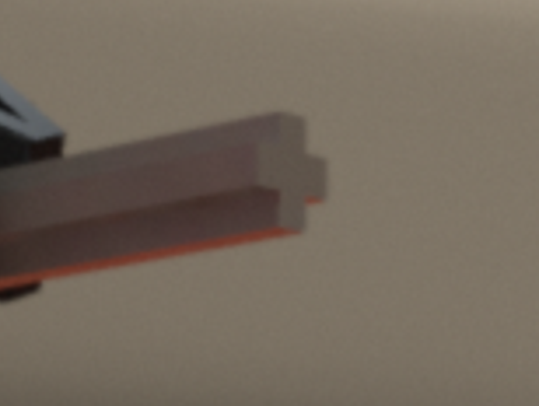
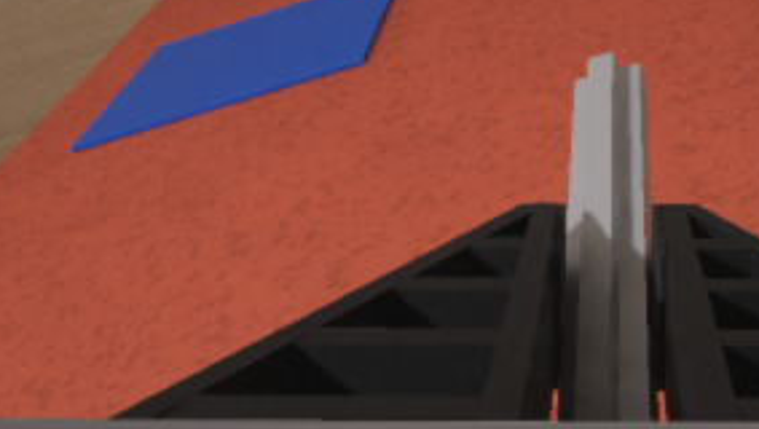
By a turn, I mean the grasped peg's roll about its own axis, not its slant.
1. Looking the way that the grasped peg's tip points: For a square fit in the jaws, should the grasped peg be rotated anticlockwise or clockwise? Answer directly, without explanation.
clockwise

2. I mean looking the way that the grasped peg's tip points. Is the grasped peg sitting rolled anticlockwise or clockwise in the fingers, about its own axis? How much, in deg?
anticlockwise, 18°

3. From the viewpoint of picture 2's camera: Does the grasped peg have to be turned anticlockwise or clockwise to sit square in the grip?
clockwise

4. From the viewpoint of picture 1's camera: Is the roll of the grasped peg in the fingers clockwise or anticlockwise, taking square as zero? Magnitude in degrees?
clockwise, 18°
